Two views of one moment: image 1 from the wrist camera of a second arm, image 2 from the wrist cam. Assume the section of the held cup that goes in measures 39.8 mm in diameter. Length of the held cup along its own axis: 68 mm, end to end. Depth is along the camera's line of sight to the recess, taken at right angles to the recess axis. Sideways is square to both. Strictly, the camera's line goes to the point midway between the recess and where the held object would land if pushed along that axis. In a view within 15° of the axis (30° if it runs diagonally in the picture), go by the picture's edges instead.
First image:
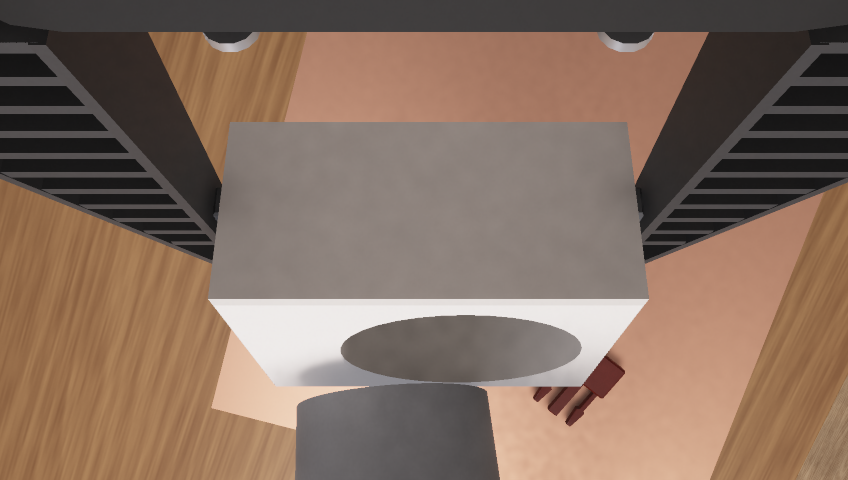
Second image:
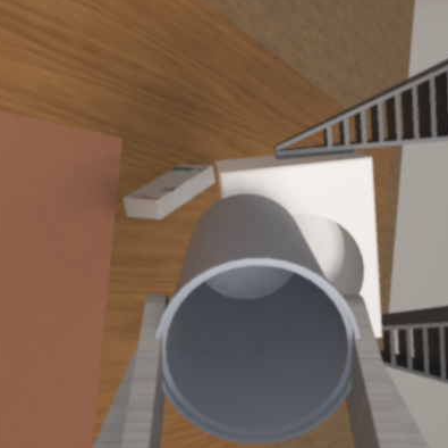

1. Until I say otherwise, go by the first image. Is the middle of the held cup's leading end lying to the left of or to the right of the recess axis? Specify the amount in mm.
left, 13 mm
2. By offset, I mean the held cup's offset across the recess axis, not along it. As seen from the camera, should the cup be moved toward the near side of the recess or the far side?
near
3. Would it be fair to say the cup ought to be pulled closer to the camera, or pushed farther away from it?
pulled
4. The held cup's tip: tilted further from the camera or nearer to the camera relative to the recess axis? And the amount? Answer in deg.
nearer, 4°
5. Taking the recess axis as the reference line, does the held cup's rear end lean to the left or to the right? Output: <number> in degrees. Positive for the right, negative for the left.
+5
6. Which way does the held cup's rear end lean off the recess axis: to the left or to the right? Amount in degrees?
right, 5°
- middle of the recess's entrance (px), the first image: (460, 353)
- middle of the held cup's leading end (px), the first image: (392, 401)
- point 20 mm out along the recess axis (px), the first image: (462, 463)
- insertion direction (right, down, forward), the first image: [0.00, -0.91, 0.41]
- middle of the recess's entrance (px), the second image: (303, 274)
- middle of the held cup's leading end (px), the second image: (246, 248)
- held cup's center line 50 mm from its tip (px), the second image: (253, 317)
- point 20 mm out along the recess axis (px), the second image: (315, 294)
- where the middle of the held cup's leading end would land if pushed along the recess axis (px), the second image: (244, 244)
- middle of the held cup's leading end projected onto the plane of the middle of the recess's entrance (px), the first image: (393, 380)
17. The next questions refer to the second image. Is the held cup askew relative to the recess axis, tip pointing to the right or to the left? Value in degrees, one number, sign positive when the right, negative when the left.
+5
